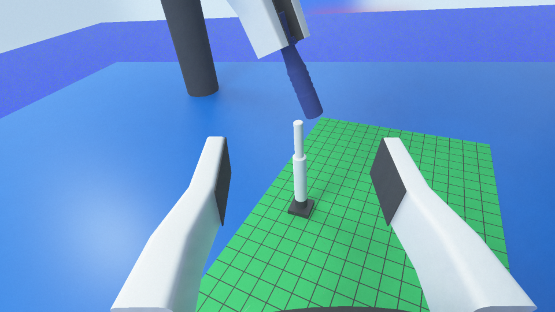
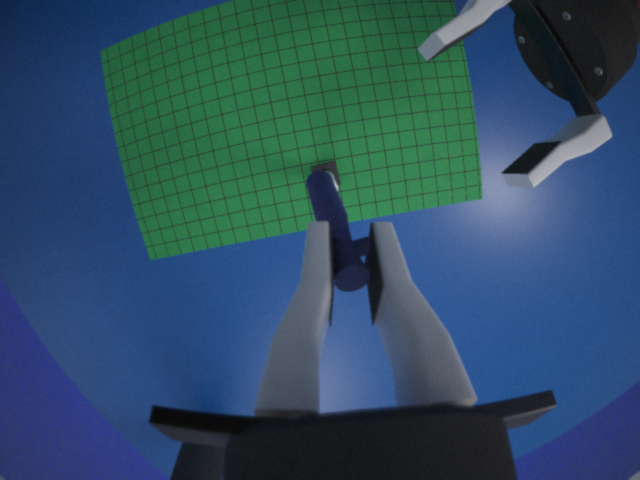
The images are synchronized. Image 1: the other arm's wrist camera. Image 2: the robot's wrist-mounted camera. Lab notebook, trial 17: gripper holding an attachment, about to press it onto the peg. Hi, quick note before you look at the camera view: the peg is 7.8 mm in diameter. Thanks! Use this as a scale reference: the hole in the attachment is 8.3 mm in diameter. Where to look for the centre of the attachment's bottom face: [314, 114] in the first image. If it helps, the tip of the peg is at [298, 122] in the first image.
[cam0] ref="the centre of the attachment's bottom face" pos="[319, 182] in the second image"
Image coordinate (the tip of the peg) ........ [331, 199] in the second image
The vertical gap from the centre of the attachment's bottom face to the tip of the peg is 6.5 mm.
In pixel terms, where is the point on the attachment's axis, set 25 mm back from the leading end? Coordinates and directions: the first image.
[302, 85]
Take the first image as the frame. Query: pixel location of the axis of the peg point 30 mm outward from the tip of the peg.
[296, 86]
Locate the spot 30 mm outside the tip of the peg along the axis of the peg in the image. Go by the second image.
[334, 212]
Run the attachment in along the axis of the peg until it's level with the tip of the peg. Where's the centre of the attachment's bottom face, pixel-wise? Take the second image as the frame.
[318, 180]
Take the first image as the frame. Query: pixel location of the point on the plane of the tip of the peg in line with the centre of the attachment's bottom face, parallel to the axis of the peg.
[314, 121]
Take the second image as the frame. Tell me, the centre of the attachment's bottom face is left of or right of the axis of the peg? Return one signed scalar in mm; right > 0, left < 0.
-7.0
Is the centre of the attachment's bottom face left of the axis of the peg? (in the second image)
Yes
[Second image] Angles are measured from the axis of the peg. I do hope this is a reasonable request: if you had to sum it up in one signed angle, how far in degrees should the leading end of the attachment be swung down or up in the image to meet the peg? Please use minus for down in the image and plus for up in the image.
-18°
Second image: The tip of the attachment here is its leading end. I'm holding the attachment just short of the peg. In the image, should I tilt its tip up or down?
Down
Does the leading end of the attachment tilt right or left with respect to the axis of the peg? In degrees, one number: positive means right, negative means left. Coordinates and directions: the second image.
-8
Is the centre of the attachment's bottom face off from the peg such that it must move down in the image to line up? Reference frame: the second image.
Yes
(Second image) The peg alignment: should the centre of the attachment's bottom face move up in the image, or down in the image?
Down
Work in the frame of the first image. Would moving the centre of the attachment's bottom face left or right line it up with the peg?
Left
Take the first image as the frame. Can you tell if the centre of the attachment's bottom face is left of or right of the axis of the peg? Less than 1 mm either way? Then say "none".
Right
